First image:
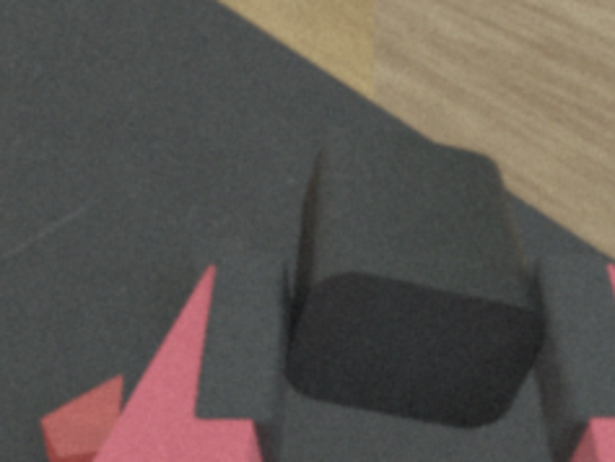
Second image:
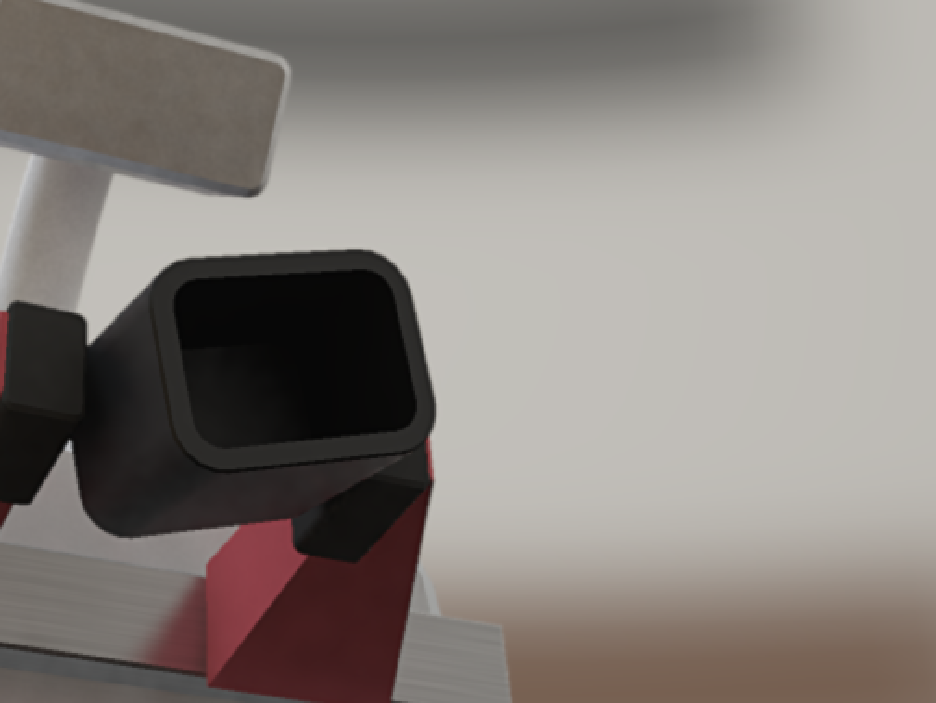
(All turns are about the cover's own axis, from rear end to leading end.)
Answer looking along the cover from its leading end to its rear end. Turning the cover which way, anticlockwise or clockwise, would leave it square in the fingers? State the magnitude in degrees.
Clockwise, 16 degrees
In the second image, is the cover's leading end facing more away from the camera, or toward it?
Toward
